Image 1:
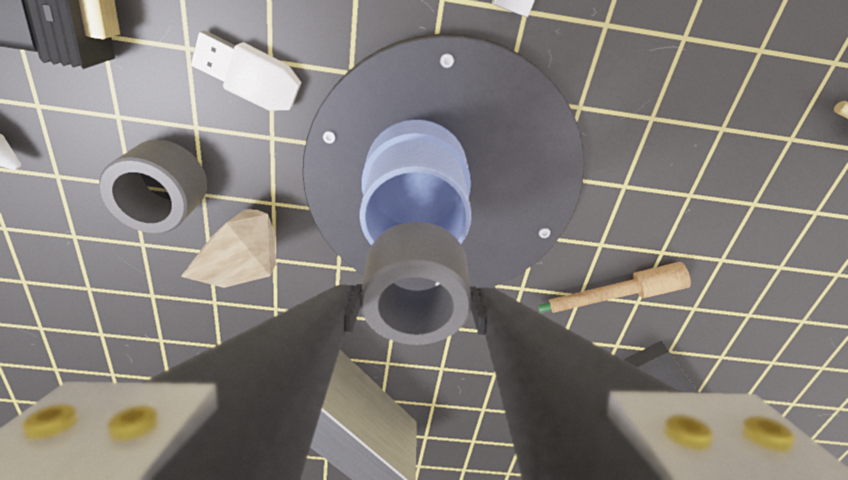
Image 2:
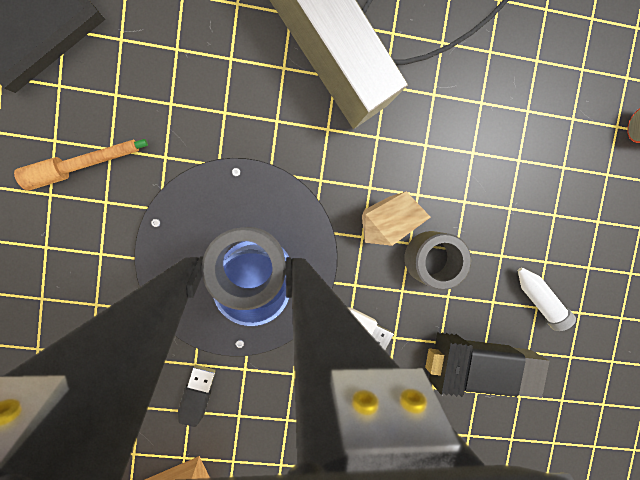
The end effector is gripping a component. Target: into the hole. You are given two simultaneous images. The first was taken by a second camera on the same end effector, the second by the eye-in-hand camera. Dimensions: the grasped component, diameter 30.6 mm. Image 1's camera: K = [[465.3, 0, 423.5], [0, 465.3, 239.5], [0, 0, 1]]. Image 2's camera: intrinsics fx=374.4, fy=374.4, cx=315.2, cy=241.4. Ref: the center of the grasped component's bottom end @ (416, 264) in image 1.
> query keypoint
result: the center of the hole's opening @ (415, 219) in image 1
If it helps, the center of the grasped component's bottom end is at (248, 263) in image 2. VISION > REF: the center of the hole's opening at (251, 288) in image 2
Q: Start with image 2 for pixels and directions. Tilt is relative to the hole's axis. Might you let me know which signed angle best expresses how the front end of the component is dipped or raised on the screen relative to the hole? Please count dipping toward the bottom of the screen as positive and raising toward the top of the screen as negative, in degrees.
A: +2°

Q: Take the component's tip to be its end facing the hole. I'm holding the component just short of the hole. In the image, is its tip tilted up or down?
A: Down

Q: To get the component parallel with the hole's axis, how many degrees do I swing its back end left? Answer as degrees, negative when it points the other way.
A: 0

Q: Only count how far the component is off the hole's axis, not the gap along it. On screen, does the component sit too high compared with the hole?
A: Yes

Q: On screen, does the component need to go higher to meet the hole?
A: No
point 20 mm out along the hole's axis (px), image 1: (414, 254)
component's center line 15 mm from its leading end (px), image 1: (416, 296)
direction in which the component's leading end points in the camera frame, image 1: [0.00, -0.55, 0.83]
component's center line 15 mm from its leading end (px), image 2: (245, 267)
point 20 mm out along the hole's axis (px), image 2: (247, 299)
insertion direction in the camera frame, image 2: [-0.08, -0.09, 0.99]
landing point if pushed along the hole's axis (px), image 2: (250, 261)
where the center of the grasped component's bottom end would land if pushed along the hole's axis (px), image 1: (416, 252)
